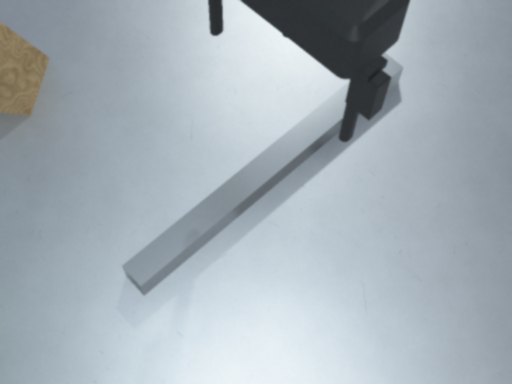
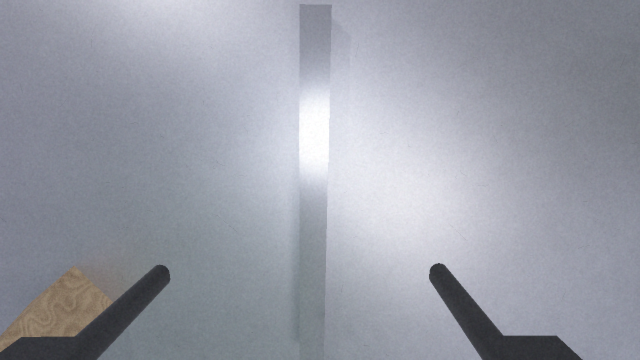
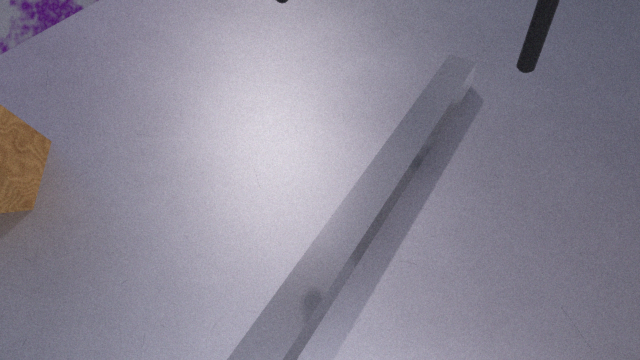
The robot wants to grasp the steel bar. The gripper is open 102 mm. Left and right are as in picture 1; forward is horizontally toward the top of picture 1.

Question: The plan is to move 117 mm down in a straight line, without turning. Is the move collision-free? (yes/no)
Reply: no
